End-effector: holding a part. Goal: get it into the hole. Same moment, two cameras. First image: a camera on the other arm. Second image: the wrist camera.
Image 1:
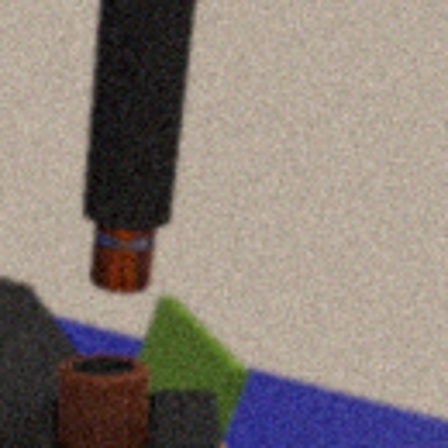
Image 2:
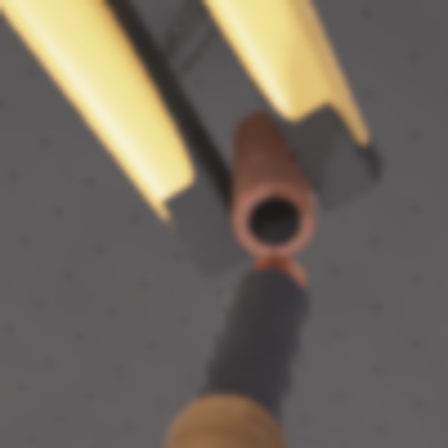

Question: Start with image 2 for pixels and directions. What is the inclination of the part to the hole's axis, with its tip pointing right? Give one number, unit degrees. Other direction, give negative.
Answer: 8

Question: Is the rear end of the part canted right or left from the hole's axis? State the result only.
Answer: left

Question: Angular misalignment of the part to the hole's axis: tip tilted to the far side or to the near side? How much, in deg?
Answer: far side, 5°

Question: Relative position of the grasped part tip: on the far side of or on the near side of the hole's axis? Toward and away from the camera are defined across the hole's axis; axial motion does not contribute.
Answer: far side

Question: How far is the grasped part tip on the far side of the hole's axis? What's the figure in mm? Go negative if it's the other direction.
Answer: 3.4
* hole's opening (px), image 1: (103, 365)
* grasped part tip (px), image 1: (120, 282)
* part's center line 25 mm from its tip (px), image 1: (143, 44)
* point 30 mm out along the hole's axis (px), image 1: (103, 76)
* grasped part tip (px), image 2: (276, 279)
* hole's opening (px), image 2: (274, 222)
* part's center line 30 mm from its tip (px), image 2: (244, 390)
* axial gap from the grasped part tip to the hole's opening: 8.4 mm
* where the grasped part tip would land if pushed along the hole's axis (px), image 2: (274, 247)
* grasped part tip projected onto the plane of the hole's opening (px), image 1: (119, 357)

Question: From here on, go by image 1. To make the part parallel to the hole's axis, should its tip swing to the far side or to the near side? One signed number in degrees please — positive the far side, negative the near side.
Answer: -8

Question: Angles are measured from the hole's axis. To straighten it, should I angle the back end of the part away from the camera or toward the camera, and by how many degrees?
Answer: Away from the camera, 8 degrees
